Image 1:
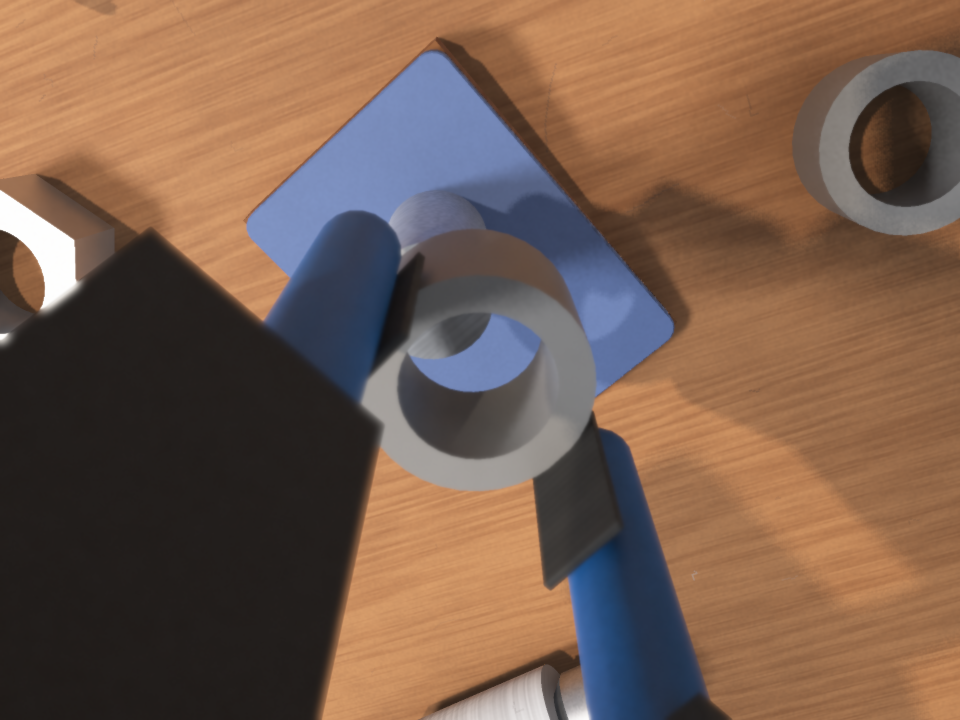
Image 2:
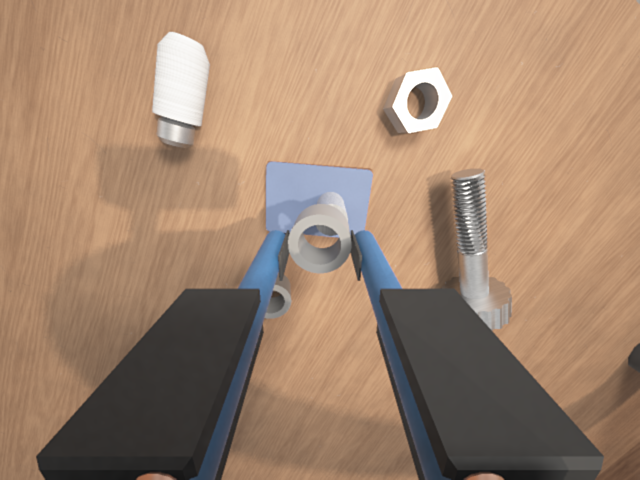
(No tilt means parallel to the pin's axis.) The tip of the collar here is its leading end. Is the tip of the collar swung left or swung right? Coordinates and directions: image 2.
It's swung right.
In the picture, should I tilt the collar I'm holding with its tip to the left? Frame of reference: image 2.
Yes
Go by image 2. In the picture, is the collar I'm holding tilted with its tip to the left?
No
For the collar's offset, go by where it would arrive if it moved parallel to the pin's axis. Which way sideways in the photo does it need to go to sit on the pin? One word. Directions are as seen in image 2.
right
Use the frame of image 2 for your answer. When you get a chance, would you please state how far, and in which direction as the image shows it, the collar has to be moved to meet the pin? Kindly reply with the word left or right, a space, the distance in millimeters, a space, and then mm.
right 5 mm
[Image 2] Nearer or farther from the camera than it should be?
farther
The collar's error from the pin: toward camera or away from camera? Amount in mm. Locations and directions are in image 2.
Away from camera, 3 mm.
